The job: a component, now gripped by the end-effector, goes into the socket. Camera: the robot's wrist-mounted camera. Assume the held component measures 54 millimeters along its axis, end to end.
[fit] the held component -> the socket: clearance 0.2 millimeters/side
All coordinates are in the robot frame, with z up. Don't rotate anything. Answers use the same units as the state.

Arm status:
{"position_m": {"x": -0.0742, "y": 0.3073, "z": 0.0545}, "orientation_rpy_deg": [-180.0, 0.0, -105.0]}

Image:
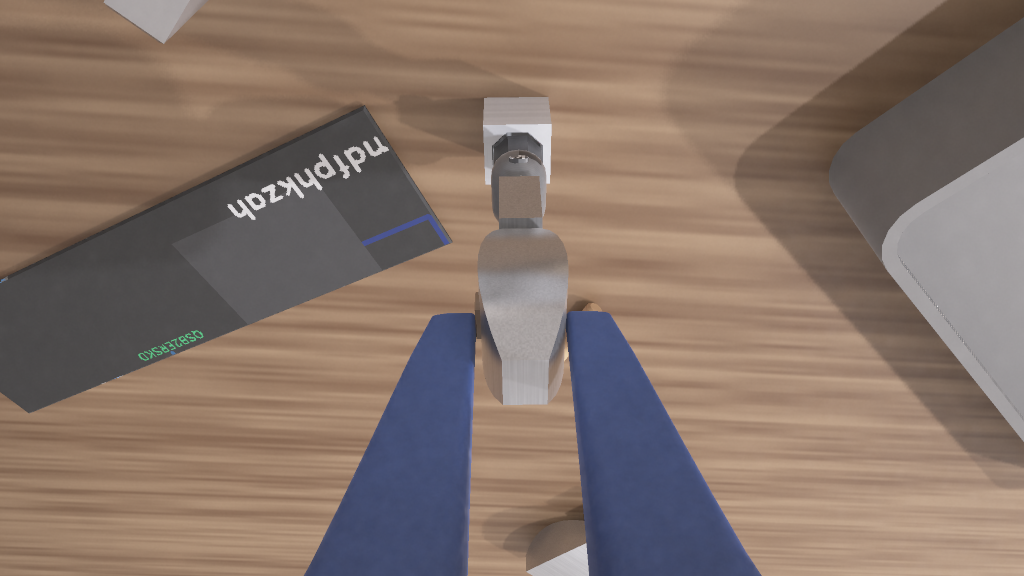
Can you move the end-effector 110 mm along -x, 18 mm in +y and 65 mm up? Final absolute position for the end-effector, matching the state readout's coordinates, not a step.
{"x": -0.1842, "y": 0.3253, "z": 0.1195}

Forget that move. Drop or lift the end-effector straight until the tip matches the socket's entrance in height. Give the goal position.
{"x": -0.0742, "y": 0.3073, "z": 0.0543}
